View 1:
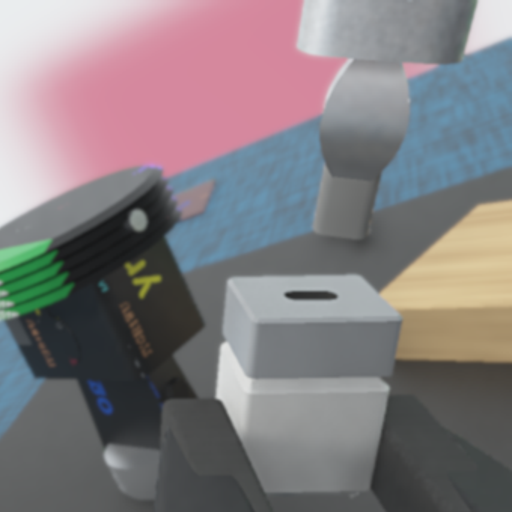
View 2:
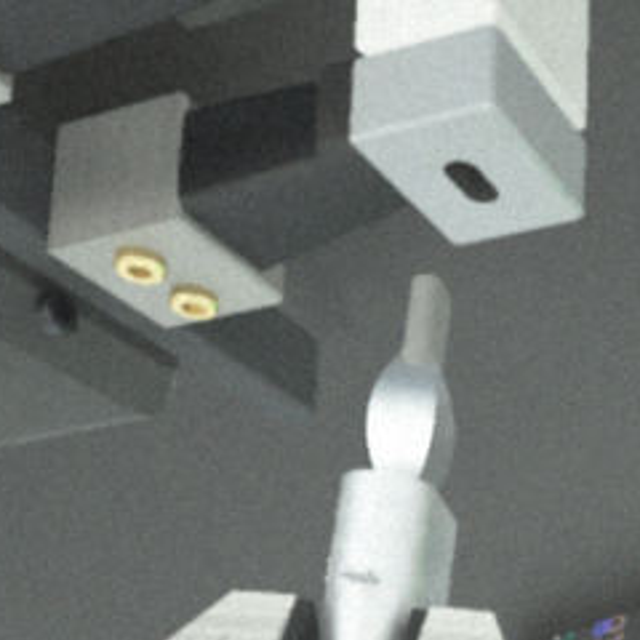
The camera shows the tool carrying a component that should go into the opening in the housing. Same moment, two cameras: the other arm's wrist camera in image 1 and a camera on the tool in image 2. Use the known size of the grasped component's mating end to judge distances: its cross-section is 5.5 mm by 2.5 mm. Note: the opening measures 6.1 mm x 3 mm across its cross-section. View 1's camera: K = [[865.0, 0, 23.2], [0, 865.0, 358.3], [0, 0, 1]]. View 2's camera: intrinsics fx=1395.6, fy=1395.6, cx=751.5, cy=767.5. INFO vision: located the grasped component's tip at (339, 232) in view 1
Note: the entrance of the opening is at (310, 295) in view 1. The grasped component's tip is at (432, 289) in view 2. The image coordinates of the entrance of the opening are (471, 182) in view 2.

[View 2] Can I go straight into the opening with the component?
No. Swing the component's rear end 5 deg right and 4 deg to the near side, pivoting on its tip. Twist it 20 deg counterclockwise, as seen from its rear end. Move the component 2.8 mm right and 2.6 mm to the near side. Then guide it straight in.
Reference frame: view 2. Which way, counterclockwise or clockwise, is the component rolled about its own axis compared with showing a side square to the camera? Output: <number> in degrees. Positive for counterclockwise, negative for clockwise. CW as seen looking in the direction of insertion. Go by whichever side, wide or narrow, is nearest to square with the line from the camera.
16
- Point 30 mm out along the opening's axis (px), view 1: (351, 10)
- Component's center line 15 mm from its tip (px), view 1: (370, 88)
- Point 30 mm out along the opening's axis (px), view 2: (458, 527)
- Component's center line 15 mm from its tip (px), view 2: (408, 462)
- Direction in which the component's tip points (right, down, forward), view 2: [0.10, -0.99, 0.14]
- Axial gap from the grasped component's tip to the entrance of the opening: 8.5 mm
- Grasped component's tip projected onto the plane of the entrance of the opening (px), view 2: (437, 196)
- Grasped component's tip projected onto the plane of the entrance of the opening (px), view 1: (328, 308)
